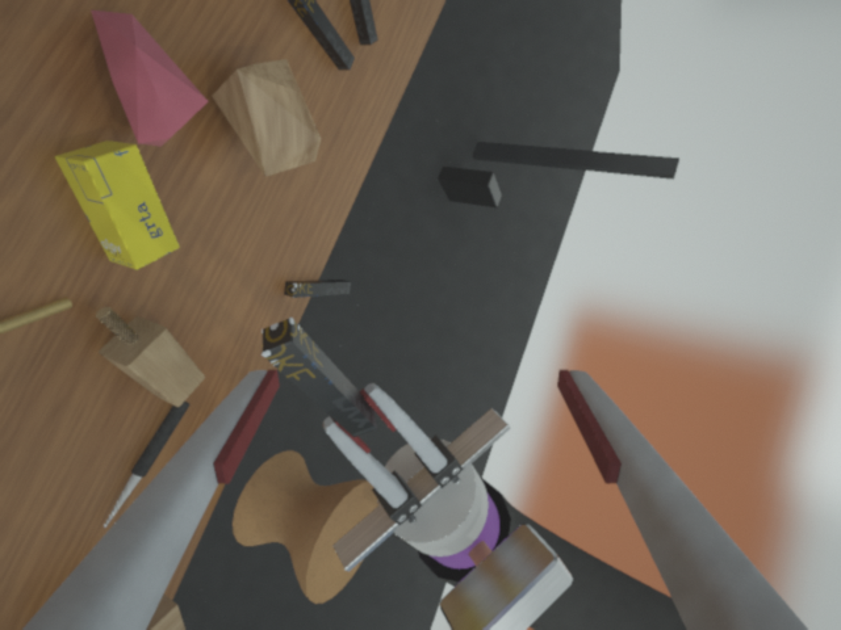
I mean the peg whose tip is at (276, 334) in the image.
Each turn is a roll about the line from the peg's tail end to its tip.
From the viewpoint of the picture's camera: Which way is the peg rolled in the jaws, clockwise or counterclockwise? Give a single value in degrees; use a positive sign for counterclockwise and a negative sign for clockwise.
-23
